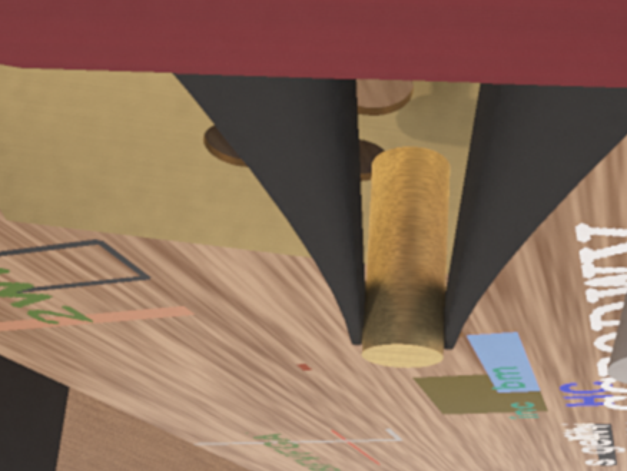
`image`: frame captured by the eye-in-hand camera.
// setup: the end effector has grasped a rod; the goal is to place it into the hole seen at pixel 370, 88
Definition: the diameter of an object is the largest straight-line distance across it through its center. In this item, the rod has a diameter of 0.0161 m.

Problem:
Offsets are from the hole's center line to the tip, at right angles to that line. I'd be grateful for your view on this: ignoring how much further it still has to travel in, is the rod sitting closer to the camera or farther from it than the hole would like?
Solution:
farther
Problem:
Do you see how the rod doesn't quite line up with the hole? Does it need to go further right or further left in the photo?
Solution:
It needs to go further left.
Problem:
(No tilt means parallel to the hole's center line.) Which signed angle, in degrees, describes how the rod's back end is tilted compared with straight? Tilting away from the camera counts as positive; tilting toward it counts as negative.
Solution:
+3.7°
